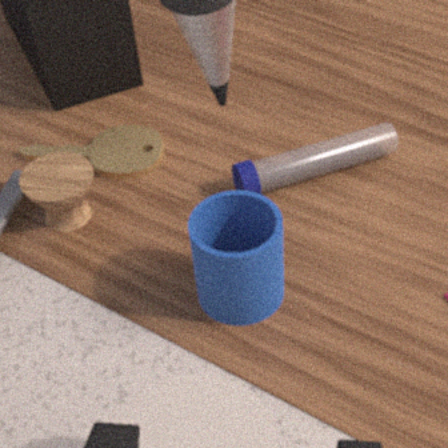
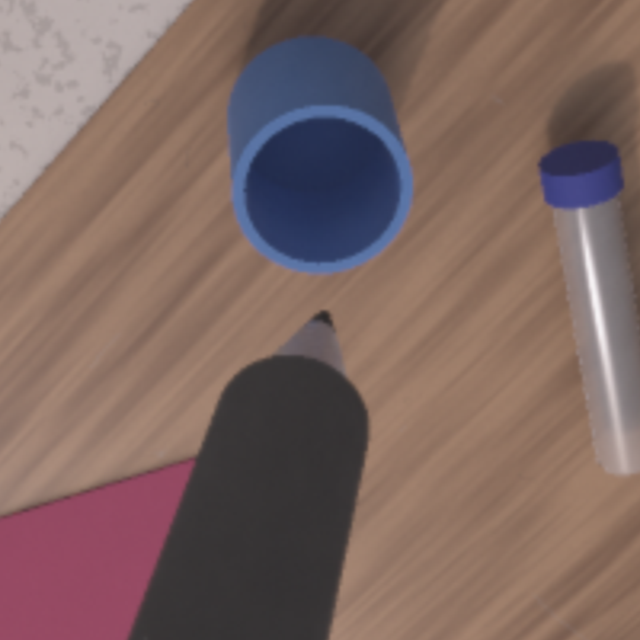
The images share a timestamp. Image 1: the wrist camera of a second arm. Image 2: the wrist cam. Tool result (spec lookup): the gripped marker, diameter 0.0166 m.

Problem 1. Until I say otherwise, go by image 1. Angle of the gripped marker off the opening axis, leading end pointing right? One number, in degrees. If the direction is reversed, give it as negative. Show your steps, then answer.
Leading end at [222, 103]
20 mm back along its center line: [208, 33]
If it were straight, that would be at [215, 21]
The difference has a component of 7.7 px left
At about 4.97 px/mm, that's 7.7 / 4.97 = 1.5 mm
Its tail end leans asin(1.5 / 20) = 4° that way, so its leading end points right
So: 4
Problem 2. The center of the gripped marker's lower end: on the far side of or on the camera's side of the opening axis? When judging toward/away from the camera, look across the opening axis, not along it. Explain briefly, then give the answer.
Image 1: leading end at [222, 103], opening at [235, 222]
Image 2: leading end at [323, 316], opening at [322, 191]
Let g be the gap along the axis, d the offset away from image 1's camera, and s the offset to the right in image 1
s ≈ -0.7 mm
In image 1 it looks 26.4 mm out along the axis: 0.71 g + 0.7 d = 26.4
In image 2 it looks -2.4 mm across the axis (right is positive): 0.97 d - 0.24 s = -2.4
Solving: g = 39.8 mm, d = -2.6 mm
So: Camera's side
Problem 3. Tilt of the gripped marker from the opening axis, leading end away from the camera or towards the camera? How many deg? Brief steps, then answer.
If it were straight, the gripped marker would be seen about 54° from end-on
It's seen about 43° from end-on
Its tail end leans 54 - 43 = 11° towards the camera, so its leading end points away from the camera
So: Away, 11 deg
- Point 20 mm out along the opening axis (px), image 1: [230, 163]
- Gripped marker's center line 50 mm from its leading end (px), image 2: [269, 504]
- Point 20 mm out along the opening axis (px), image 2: [333, 253]
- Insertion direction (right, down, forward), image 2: [-0.03, -0.53, 0.85]
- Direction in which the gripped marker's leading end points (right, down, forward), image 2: [0.15, -0.45, 0.88]
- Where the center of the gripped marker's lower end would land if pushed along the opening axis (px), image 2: [304, 186]
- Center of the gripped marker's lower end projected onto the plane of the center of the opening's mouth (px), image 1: [233, 229]
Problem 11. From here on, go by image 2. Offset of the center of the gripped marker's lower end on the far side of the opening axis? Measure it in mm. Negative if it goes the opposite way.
-1.3
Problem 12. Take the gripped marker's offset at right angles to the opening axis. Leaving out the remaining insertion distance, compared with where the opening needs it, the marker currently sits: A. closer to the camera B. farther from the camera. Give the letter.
A
